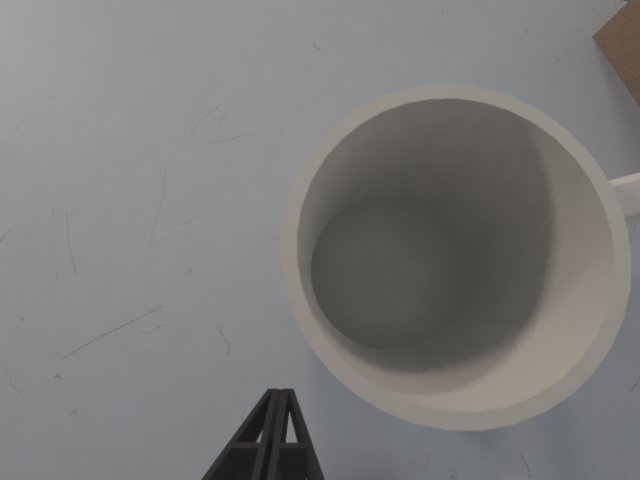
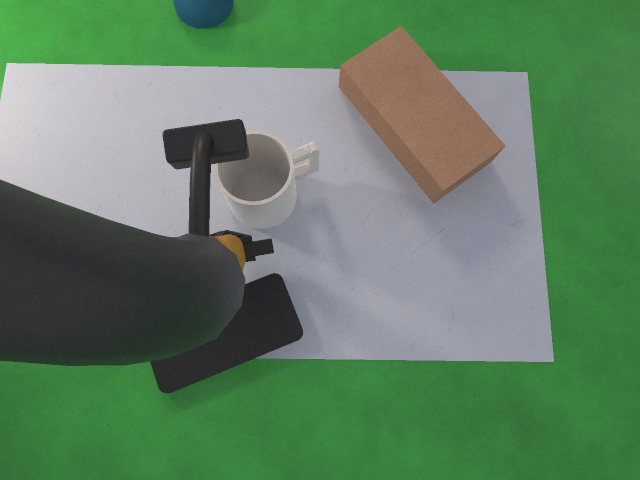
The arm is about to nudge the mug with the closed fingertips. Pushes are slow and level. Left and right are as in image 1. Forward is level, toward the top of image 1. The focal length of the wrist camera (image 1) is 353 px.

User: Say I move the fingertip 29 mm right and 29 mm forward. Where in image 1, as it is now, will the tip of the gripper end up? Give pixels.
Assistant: (365, 311)

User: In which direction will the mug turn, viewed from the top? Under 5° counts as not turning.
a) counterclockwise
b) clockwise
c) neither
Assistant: c

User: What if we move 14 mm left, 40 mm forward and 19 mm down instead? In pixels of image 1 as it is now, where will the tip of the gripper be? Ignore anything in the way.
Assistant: (254, 282)

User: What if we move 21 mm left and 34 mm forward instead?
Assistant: (224, 295)
